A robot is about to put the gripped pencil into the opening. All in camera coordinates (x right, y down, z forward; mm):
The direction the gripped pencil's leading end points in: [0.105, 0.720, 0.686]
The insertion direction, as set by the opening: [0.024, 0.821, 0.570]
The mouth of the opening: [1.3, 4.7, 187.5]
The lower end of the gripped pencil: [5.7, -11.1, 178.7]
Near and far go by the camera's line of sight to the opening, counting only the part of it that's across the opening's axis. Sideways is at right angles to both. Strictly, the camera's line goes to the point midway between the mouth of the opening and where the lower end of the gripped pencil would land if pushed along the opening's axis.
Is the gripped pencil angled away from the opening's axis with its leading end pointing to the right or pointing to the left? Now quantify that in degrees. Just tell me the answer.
Right, 4.6°

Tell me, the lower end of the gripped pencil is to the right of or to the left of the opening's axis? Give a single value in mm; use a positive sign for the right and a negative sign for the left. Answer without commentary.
4.8

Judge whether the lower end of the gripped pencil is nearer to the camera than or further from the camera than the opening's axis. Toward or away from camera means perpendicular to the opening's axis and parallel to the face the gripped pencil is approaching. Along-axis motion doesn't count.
Further

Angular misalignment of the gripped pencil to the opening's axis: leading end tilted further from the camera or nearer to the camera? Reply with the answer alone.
Further
